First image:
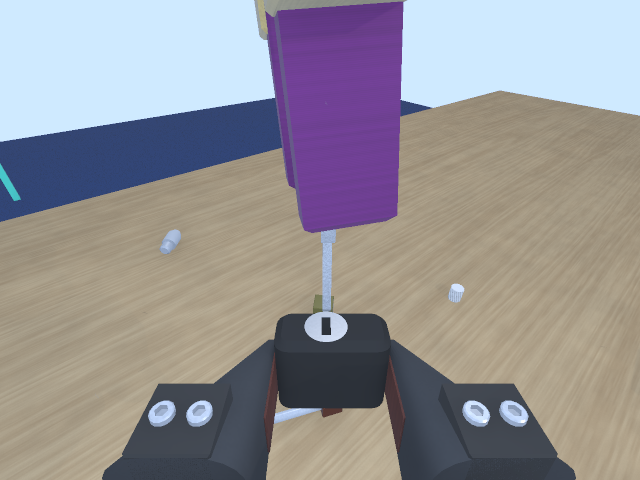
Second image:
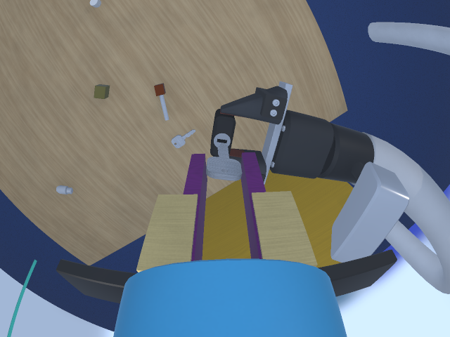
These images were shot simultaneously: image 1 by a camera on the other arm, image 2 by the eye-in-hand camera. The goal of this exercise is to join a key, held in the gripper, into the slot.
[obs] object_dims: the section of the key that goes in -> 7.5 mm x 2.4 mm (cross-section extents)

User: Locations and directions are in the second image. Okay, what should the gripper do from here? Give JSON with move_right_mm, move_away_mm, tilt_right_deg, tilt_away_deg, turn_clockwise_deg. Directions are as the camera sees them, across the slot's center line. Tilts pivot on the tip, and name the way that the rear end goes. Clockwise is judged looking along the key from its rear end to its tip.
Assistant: {"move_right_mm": -0.1, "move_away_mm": 0.0, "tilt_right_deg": 0, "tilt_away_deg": 0, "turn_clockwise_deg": 0}
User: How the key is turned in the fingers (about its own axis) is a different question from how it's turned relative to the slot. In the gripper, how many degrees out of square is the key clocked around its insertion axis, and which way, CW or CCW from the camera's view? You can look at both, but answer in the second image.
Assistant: 11° CW
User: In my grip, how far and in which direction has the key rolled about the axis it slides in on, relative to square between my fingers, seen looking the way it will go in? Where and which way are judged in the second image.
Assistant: 11° clockwise
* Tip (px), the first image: (326, 309)
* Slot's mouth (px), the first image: (326, 326)
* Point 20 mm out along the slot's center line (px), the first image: (326, 272)
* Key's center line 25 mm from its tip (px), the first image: (327, 236)
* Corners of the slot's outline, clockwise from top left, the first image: (321, 317), (330, 317), (331, 335), (321, 335)
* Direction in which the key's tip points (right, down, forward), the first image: [0.00, 0.88, 0.47]
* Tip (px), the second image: (222, 144)
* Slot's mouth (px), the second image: (222, 141)
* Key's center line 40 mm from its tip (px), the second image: (224, 170)
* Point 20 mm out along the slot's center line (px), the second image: (222, 151)
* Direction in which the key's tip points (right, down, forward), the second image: [-0.04, -0.50, 0.86]
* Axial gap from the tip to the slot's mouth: 6.8 mm
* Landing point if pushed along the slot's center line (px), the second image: (222, 141)
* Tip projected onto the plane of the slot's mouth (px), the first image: (326, 326)
